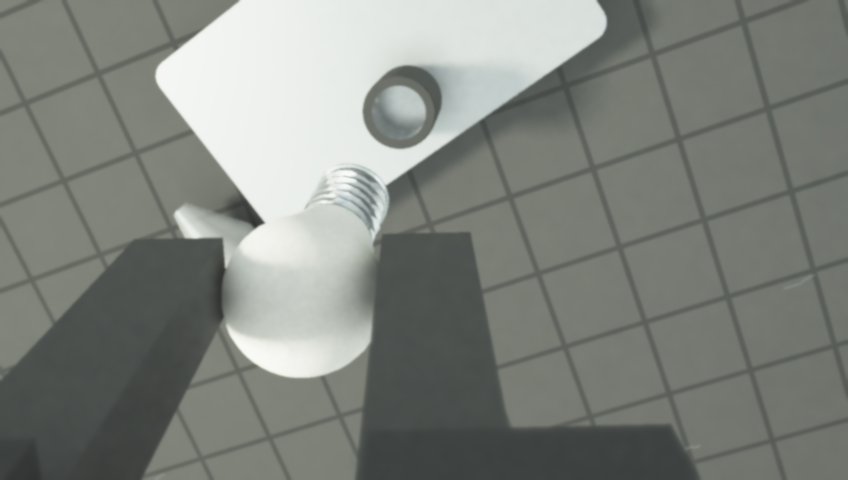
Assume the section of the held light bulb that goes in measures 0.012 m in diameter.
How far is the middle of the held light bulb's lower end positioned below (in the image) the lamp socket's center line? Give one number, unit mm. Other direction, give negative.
1
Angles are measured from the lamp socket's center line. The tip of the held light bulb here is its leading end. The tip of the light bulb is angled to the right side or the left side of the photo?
It is angled to the right side.
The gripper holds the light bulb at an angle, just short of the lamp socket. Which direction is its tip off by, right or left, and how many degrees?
Right, 7.6 degrees
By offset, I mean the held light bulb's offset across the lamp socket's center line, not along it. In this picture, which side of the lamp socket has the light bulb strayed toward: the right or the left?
It has strayed toward the right.
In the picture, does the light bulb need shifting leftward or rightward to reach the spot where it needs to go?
It needs shifting leftward.
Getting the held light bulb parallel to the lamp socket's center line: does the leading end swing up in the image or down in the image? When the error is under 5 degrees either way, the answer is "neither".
down
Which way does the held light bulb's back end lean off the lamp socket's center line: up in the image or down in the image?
down
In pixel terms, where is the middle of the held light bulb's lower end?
(354, 192)
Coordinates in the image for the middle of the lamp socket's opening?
(398, 113)
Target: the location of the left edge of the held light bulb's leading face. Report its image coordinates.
(320, 189)
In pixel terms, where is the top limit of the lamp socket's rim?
(398, 85)
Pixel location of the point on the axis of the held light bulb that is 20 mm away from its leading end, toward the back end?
(316, 269)
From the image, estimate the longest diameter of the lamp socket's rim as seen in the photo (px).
54
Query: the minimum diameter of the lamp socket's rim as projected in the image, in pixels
53
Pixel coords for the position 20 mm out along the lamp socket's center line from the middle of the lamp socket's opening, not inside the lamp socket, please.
(387, 129)
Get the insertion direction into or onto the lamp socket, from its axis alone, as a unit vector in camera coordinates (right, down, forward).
[0.09, -0.30, 0.95]
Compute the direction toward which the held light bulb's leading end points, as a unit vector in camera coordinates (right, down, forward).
[0.21, -0.59, 0.78]
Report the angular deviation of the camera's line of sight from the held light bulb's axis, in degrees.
37.9
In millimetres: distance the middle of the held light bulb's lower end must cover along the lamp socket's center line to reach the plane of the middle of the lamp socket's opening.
Unclear when looking along the axis: probably 59 to 82 mm. A side view would settle it.
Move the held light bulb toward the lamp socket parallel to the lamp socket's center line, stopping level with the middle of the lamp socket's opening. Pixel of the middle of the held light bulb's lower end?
(402, 117)
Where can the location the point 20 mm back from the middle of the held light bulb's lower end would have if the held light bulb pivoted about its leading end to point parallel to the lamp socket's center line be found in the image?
(331, 228)
